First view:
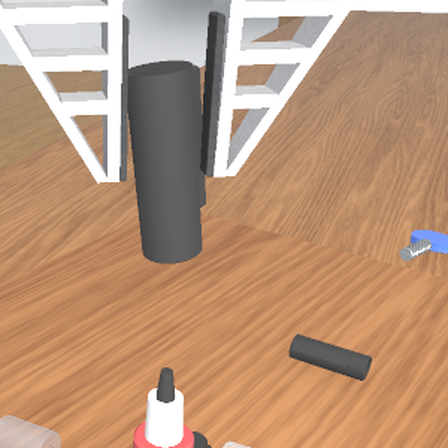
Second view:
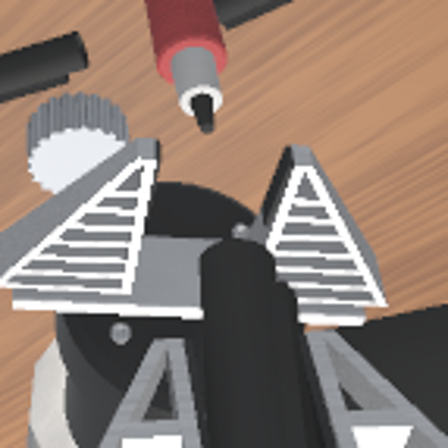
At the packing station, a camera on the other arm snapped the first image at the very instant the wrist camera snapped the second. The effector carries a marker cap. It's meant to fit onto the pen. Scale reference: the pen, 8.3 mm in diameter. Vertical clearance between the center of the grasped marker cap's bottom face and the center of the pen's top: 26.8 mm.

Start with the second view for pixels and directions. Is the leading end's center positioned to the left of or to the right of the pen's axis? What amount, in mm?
Left, 0.1 mm
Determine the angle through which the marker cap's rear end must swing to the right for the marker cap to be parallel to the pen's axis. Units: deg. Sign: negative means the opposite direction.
7
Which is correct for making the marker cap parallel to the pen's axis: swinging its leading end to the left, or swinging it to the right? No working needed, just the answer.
Left
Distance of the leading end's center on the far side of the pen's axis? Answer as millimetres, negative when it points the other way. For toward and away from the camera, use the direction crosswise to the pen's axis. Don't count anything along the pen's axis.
0.1
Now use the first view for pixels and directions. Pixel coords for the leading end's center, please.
x=172, y=251
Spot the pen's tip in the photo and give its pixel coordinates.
x=166, y=370
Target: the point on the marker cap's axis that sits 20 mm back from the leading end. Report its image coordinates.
x=164, y=144
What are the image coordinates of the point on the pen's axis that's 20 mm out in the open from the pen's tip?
x=171, y=283
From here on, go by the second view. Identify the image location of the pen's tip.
x=207, y=129
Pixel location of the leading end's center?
x=236, y=260
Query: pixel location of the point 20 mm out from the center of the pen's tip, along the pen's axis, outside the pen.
x=229, y=222
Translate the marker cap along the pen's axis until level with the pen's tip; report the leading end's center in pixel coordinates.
x=206, y=129
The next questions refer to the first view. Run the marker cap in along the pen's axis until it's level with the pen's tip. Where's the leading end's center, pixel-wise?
x=166, y=371
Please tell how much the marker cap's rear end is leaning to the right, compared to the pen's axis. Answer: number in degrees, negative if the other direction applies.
-7
